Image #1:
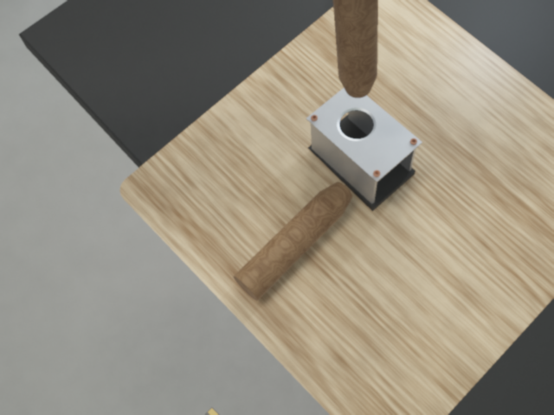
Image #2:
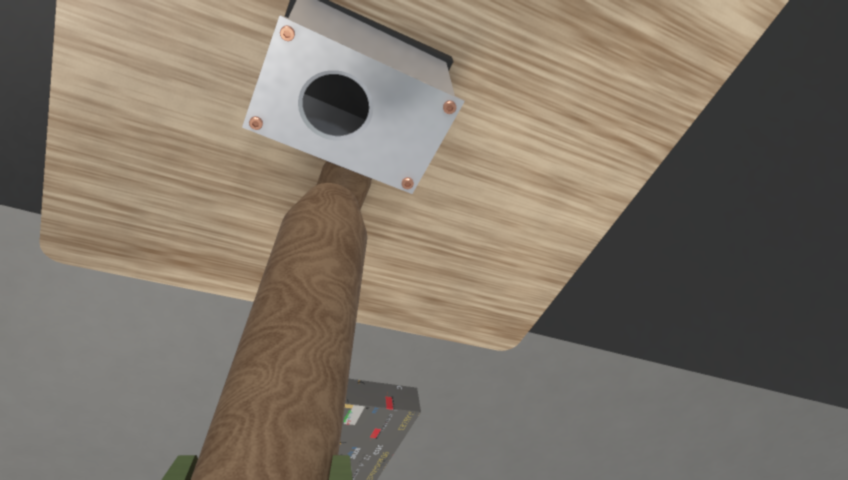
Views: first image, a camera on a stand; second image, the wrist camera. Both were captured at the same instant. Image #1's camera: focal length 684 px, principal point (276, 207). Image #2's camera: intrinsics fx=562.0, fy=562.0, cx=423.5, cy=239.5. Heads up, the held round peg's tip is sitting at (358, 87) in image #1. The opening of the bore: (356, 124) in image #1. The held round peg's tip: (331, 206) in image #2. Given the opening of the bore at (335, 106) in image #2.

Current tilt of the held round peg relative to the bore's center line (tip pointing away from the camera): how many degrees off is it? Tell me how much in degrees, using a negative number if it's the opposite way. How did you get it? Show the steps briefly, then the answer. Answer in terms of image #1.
Tip at (358, 87)
50 mm back along its center line: (357, 48)
If it were straight, that would be at (360, 49)
The difference has a component of 0.9 px further from the camera
At about 1.05 px/mm, that's 0.9 / 1.05 = 0.9 mm
Its back end leans asin(0.9 / 50) = 1° that way, so its tip points nearer to the camera
=> -1

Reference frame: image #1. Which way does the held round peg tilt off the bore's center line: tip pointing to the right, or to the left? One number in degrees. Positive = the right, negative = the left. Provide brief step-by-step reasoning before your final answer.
Tip at (358, 87)
50 mm back along its center line: (357, 48)
If it were straight, that would be at (360, 49)
The difference has a component of 3.7 px to the left
At about 1.31 px/mm, that's 3.7 / 1.31 = 2.8 mm
Its back end leans asin(2.8 / 50) = 3° that way, so its tip points to the right
=> 3

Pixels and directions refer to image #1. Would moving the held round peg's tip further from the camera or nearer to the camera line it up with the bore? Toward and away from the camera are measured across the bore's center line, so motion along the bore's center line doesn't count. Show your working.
Image #1: tip at (358, 87), bore at (356, 124)
Image #2: tip at (331, 206), bore at (335, 106)
Let g be the gap along the axis, d the offset away from image #1's camera, and s the offset to the right in image #1
s ≈ -0.7 mm
In image #1 it looks 30.4 mm out along the axis: 0.53 g + 0.85 d = 30.4
In image #2 it looks 38.1 mm out along the axis: 0.41 g - 0.8 d - 0.45 s = 38.1
Solving: g = 73.1 mm, d = -9.8 mm
=> further
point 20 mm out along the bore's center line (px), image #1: (357, 112)
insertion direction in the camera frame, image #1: [0.07, 0.42, 0.90]
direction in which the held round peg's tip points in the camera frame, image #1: [0.12, 0.44, 0.89]
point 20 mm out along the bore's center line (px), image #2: (333, 124)
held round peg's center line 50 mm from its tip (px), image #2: (310, 292)
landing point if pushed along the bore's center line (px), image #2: (341, 125)
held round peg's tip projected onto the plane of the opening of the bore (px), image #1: (355, 133)
